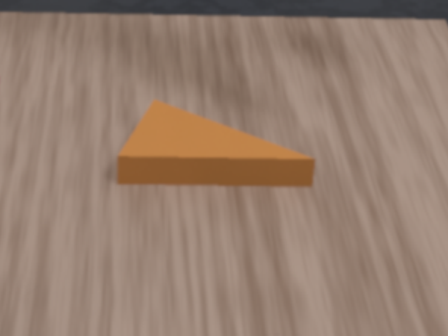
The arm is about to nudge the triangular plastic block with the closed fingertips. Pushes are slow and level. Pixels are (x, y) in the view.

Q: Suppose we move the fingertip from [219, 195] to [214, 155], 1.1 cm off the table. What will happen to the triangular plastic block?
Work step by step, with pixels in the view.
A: In the view, it goes mostly up.
The center of mass is at [194, 150].
The push's line passes right of the center of mass.
Pushing up, right of the center of mass, turns it counterclockwise.
Answer: It slides, and turns counterclockwise by about 25° (seen from above).
